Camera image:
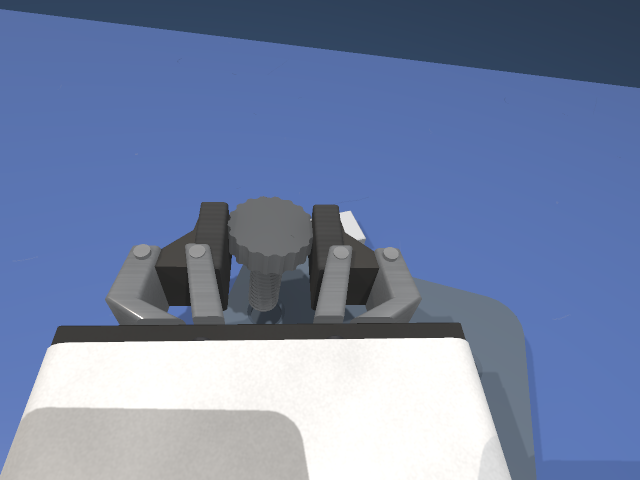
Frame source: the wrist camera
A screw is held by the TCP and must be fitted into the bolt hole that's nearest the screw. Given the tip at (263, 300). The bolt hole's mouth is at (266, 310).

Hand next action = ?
Tilt the screw's rear end 4 deg left and 5 deg to the near side, pivoting on its tip. Shift the screw 1.2 mm right and 0.7 mm to the near side. Then push it straight in.
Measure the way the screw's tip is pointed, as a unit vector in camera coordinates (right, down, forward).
[-0.16, 0.69, 0.70]
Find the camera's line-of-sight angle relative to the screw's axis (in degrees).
36
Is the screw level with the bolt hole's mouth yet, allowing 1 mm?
no
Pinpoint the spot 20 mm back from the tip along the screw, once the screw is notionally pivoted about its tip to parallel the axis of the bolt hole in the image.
(262, 271)
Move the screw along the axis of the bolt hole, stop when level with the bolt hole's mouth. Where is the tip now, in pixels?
(263, 309)
